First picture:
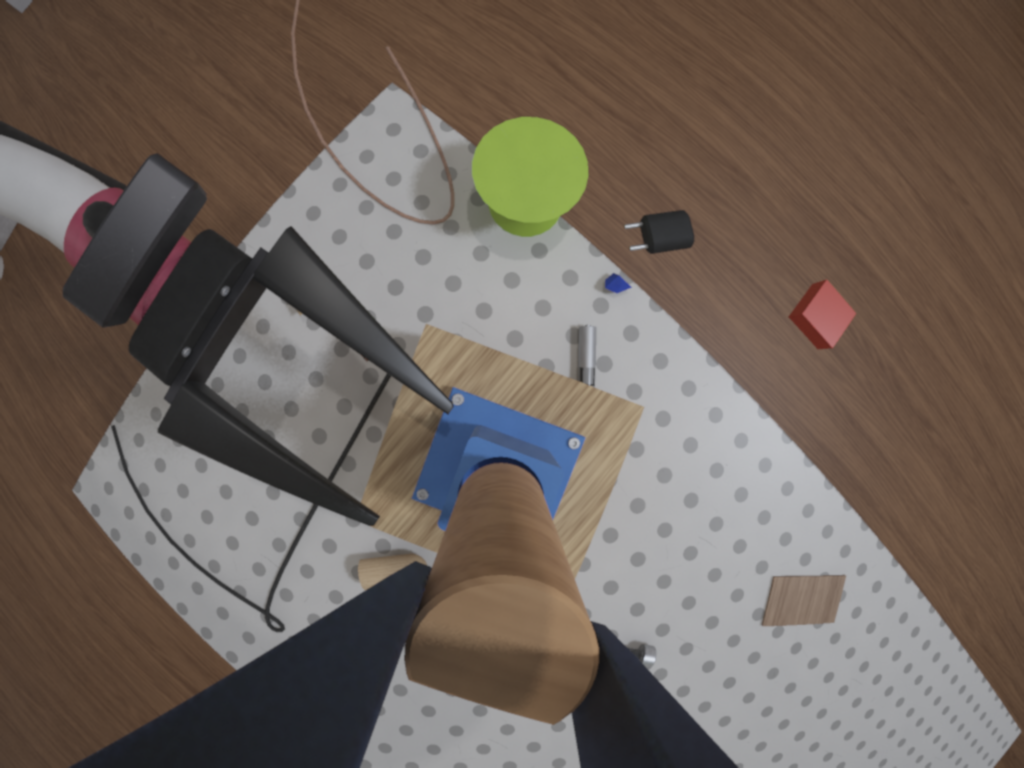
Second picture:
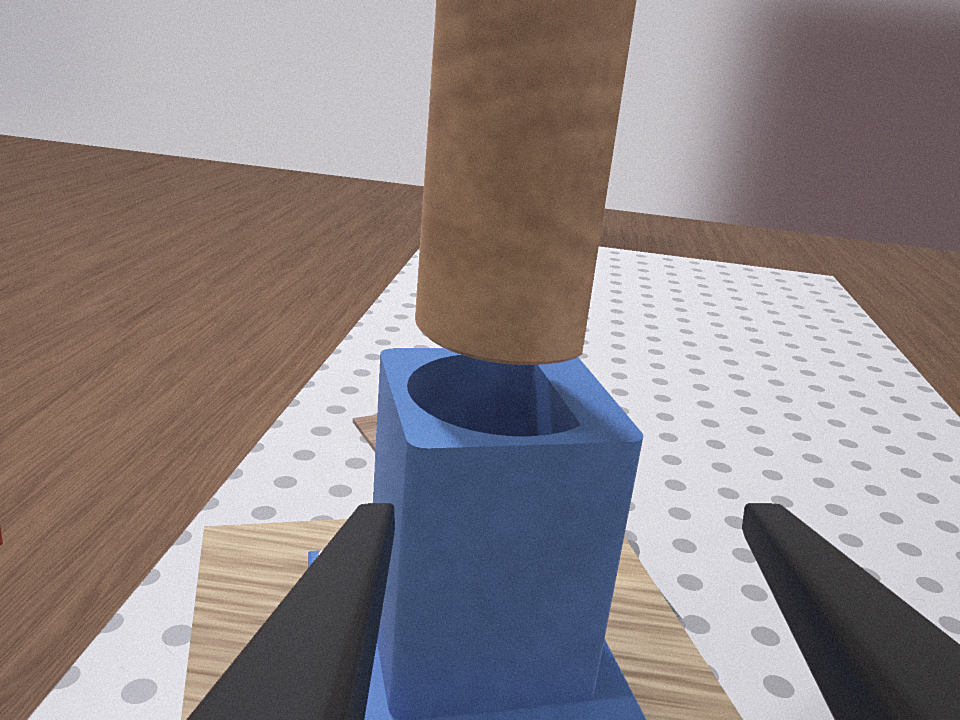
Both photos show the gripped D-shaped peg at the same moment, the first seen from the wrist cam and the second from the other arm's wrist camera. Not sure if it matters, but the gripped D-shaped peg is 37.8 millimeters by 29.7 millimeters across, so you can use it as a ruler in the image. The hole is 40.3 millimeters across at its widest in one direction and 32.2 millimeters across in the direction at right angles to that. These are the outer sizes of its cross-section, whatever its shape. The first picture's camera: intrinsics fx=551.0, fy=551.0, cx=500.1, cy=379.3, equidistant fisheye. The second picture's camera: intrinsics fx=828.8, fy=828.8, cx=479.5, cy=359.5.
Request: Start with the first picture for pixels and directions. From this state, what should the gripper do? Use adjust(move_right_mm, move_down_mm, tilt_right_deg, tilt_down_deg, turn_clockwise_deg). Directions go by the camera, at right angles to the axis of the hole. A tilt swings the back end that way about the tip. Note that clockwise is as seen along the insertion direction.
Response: adjust(-0.2, 0.5, 0, 0, 0)

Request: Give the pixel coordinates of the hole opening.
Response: (500, 499)

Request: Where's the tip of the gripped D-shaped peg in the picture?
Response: (500, 505)

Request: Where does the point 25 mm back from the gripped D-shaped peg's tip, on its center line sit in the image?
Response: (500, 519)

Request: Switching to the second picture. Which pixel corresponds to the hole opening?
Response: (502, 390)

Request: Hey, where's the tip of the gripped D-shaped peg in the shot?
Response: (506, 330)

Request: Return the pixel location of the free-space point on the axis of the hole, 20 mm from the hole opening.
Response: (512, 301)

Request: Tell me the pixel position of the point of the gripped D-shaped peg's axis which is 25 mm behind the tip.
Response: (520, 209)

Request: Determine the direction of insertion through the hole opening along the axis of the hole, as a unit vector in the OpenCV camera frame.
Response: [-0.09, 0.92, 0.39]

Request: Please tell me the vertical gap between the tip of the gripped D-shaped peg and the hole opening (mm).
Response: 13.7

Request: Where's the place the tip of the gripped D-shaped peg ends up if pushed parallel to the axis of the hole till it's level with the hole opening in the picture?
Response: (499, 390)

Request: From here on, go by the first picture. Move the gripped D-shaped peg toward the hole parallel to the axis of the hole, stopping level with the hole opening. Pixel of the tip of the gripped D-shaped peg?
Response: (500, 498)
